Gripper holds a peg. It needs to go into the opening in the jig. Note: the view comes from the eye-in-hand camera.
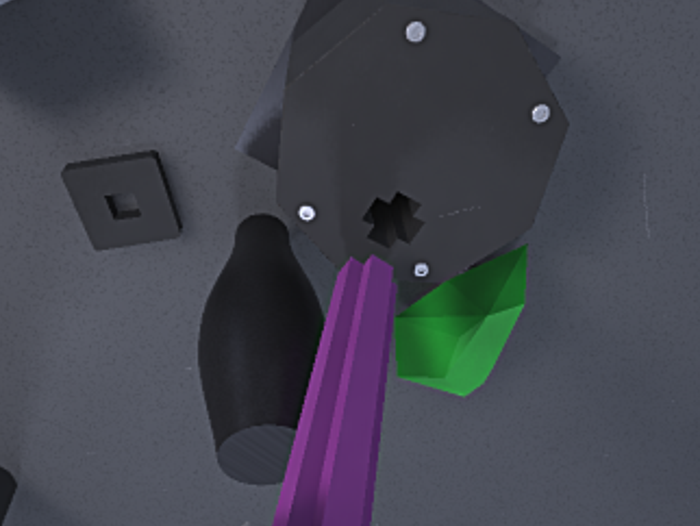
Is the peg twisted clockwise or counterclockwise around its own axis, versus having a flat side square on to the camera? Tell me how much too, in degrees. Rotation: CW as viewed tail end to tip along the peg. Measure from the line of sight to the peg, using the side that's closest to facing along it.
25° clockwise
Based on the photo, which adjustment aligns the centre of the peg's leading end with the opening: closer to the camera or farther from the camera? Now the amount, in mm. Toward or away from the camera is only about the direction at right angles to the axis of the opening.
10.6 mm closer
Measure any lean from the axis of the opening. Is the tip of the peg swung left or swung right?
It's swung right.
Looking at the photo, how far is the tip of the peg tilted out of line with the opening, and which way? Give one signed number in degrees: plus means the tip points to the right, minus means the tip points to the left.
11°
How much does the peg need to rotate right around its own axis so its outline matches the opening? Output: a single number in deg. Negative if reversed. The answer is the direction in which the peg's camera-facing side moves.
-1
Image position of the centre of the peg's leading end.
(367, 279)
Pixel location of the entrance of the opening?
(393, 221)
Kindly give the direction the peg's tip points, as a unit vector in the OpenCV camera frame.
[0.15, -0.58, 0.80]
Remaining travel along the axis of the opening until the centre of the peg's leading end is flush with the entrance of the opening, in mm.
12.6 mm
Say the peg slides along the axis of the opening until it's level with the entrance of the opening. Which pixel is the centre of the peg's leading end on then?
(364, 257)
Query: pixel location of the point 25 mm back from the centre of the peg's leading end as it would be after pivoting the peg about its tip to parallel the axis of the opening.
(375, 331)
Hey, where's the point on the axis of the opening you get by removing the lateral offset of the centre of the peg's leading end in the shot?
(398, 241)
